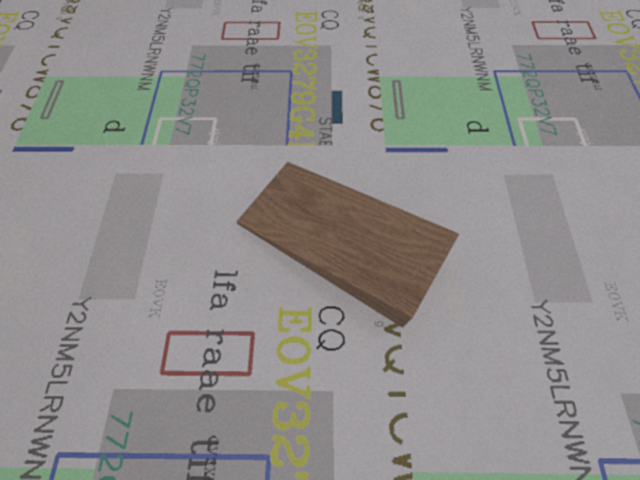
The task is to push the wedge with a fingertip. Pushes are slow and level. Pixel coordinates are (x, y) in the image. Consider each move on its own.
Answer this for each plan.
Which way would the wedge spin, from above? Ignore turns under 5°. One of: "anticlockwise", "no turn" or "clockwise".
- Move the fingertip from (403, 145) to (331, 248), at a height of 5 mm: anticlockwise
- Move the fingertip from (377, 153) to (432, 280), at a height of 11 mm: clockwise
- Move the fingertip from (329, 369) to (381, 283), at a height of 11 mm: anticlockwise
